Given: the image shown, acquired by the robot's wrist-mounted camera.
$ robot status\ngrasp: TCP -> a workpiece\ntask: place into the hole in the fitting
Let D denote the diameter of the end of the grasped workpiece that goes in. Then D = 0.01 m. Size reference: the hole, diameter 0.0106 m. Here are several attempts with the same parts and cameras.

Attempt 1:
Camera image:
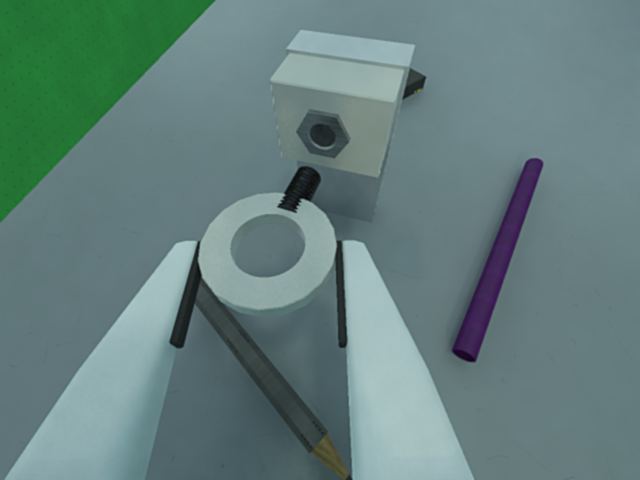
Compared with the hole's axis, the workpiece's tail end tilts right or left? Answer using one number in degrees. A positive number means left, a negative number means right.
+3

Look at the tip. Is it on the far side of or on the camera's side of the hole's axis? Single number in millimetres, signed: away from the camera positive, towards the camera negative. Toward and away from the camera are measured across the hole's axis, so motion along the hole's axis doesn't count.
+4.9
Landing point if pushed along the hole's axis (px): [322, 147]

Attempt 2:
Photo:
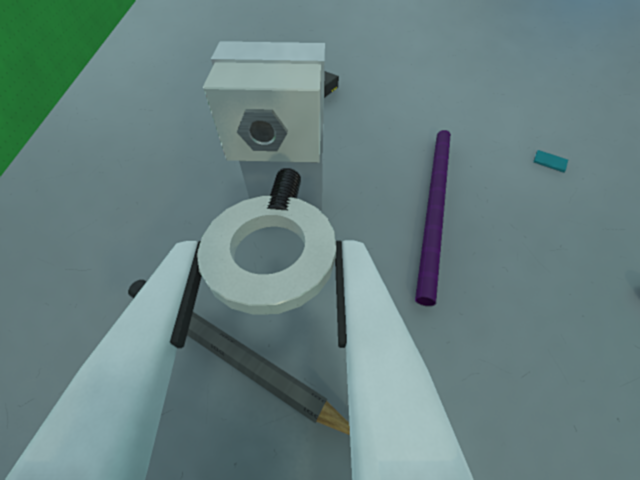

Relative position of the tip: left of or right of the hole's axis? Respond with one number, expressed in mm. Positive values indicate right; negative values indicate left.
+13.6

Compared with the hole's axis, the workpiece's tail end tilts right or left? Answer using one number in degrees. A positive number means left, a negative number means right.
+6
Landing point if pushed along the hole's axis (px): [293, 139]

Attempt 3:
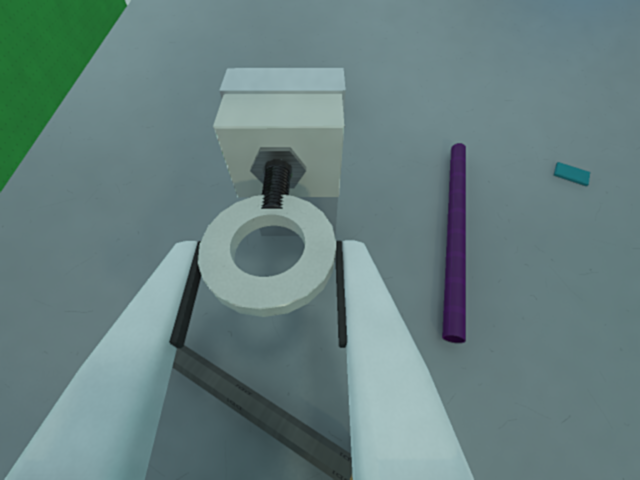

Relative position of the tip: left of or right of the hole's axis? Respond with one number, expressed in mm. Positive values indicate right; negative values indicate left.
0.0

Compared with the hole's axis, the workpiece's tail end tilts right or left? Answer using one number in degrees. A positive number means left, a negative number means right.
0

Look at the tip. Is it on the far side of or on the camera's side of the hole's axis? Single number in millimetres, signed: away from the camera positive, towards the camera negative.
0.0
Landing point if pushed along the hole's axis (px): [278, 171]

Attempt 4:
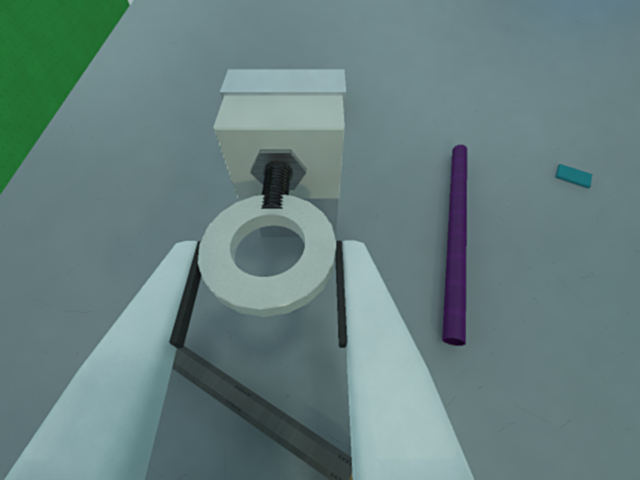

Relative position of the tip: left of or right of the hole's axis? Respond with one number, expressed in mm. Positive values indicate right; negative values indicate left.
-0.1

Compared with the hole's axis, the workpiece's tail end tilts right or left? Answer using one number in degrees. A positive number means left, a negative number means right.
0

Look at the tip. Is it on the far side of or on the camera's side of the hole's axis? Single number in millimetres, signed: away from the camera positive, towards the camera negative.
-0.2
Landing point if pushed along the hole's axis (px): [278, 172]

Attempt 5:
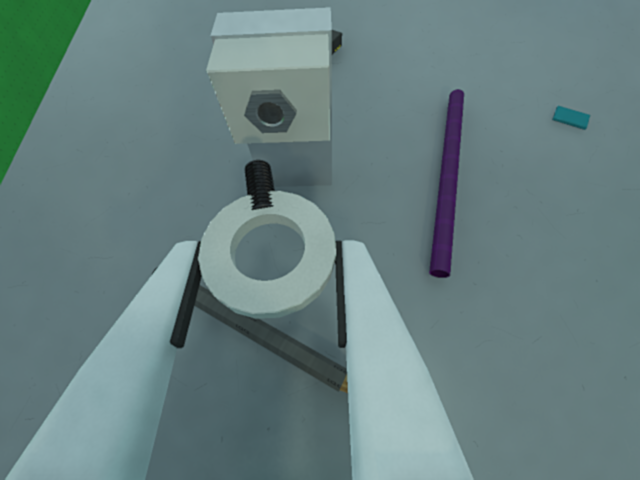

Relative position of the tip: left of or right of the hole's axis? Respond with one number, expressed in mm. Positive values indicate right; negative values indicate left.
-2.4

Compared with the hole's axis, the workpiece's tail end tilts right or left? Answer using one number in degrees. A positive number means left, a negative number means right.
-11

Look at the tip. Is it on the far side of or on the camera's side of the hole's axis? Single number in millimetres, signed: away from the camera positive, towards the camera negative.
+2.1
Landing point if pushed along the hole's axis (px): [263, 117]

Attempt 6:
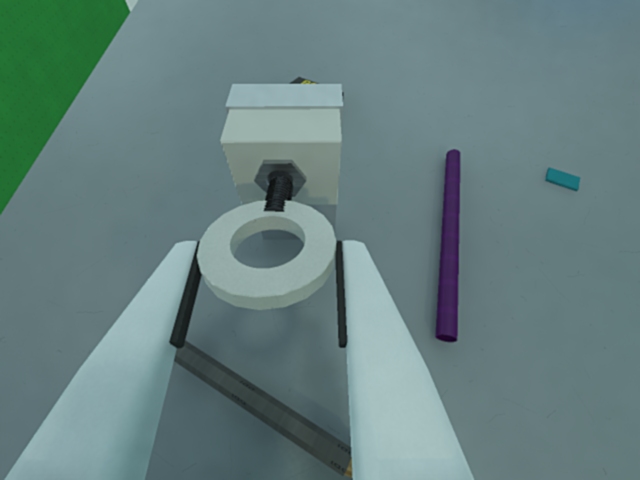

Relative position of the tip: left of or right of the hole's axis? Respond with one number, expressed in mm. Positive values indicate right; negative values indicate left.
+0.7

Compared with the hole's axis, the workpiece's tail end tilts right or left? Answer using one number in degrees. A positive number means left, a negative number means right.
+3

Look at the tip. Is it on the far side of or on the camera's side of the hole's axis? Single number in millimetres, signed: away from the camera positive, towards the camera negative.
-1.8
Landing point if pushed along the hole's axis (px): [282, 178]
